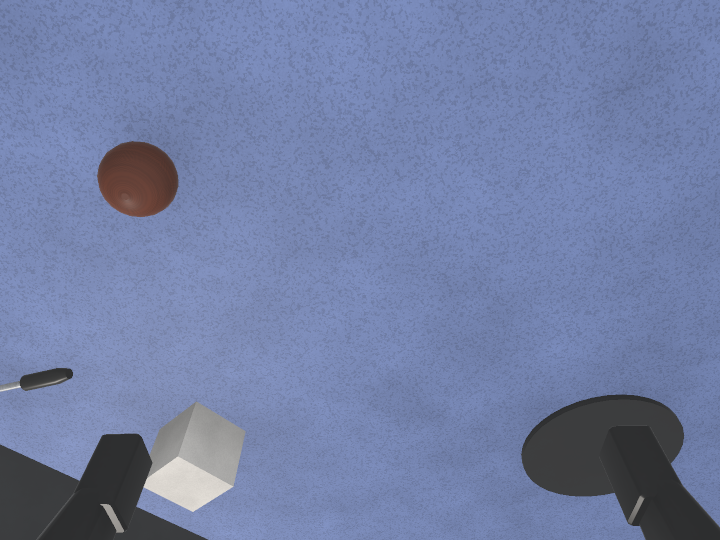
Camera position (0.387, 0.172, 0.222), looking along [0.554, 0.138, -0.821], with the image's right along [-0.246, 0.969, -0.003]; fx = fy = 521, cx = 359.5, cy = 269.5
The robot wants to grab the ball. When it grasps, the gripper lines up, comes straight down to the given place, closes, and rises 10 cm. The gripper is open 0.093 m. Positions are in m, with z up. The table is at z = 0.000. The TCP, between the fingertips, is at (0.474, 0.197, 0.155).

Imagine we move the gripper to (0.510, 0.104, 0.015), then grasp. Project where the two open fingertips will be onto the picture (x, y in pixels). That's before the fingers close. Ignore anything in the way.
(36, 194) and (246, 189)

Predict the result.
It's held firmly, and lifts cleanly.
